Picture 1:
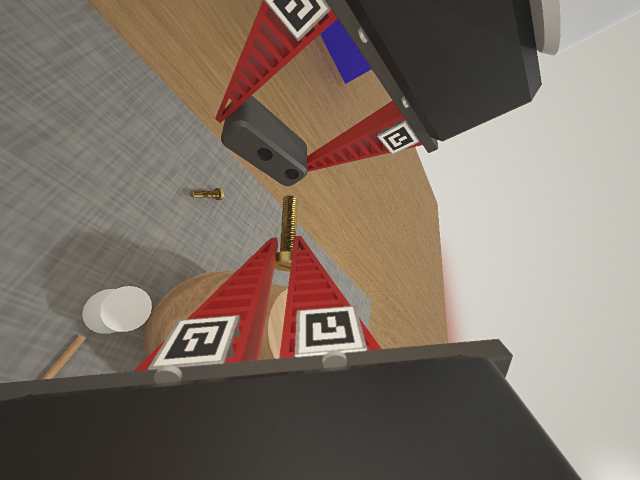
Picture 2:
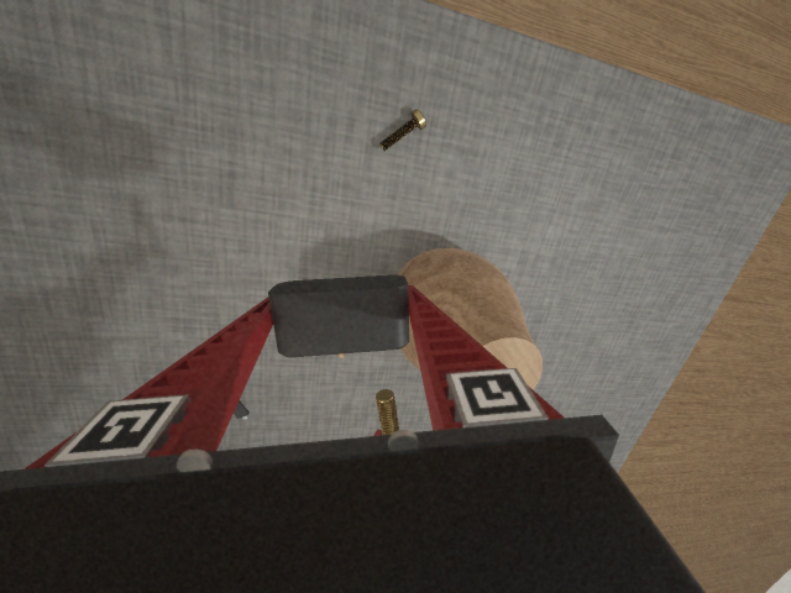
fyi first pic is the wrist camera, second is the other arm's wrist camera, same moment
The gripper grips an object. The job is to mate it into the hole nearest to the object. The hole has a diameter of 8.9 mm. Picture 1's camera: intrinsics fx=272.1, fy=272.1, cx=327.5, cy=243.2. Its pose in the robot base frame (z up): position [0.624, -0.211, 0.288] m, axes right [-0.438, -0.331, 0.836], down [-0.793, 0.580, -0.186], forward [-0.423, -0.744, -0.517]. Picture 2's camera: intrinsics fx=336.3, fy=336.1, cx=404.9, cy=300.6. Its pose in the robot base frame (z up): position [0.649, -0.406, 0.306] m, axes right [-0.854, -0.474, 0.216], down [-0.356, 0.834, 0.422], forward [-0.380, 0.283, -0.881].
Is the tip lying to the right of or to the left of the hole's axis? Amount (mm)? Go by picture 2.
left, 2.7 mm
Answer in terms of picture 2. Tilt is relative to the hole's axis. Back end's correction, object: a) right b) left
b
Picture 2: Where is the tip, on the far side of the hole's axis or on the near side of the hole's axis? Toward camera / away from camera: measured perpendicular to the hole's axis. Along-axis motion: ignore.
near side
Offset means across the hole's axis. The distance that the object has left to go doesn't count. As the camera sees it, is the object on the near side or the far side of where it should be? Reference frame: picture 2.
the near side
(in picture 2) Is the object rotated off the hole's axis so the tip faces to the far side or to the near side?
near side
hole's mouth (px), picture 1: (291, 174)
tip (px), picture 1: (290, 198)
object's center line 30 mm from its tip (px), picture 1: (287, 248)
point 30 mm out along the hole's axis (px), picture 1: (290, 214)
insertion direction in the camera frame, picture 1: [-0.06, -0.86, 0.51]
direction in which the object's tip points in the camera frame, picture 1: [-0.01, -0.92, 0.40]
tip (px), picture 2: (384, 394)
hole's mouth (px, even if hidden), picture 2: (388, 343)
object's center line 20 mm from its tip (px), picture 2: (390, 431)
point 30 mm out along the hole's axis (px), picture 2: (392, 407)
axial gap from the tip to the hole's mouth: 22.0 mm
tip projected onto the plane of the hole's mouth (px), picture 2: (381, 346)
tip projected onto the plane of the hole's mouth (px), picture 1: (290, 169)
